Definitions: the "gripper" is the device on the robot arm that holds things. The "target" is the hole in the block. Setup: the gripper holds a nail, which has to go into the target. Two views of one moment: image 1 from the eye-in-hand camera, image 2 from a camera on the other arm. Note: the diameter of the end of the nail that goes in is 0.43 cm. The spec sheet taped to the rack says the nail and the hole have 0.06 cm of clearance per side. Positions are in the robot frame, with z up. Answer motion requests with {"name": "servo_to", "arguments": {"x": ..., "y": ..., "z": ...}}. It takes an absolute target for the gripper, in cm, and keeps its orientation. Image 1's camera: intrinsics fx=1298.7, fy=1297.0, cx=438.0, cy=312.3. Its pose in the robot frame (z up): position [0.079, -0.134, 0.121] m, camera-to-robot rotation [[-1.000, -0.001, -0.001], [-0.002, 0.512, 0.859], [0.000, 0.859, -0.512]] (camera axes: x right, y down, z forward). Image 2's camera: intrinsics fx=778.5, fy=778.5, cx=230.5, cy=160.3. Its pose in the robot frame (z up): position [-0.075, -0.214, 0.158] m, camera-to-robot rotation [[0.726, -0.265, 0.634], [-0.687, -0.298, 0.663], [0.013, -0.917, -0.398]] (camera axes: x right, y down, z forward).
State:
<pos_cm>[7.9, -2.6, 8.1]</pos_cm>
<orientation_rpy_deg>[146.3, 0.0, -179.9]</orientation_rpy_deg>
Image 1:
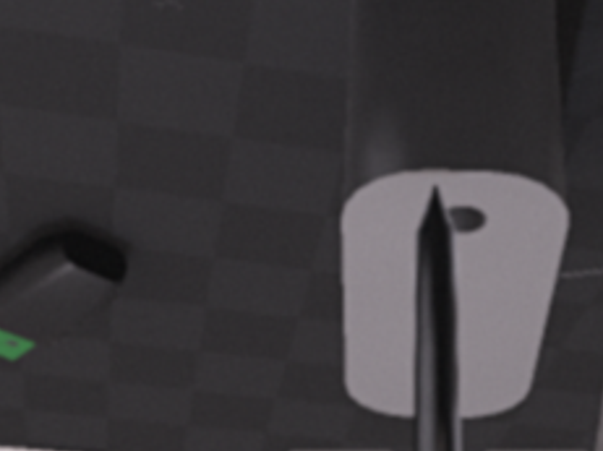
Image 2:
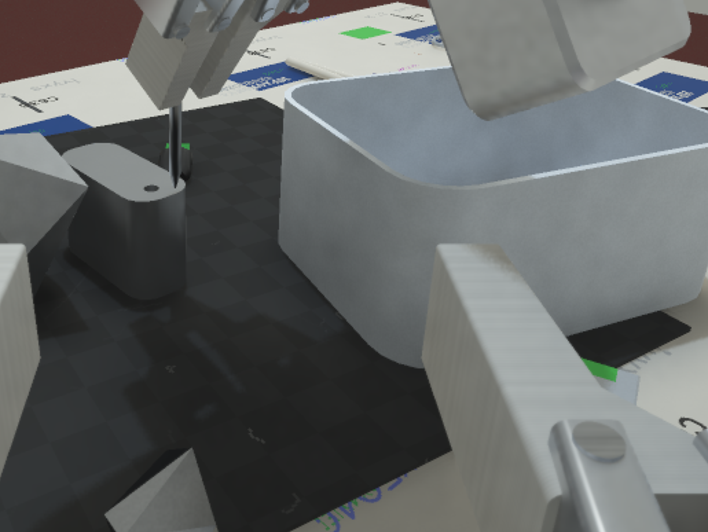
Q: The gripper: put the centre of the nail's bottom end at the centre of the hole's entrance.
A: {"name": "servo_to", "arguments": {"x": 7.6, "y": -1.7, "z": 7.8}}
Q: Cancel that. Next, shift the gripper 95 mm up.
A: {"name": "servo_to", "arguments": {"x": 7.9, "y": -2.6, "z": 17.6}}
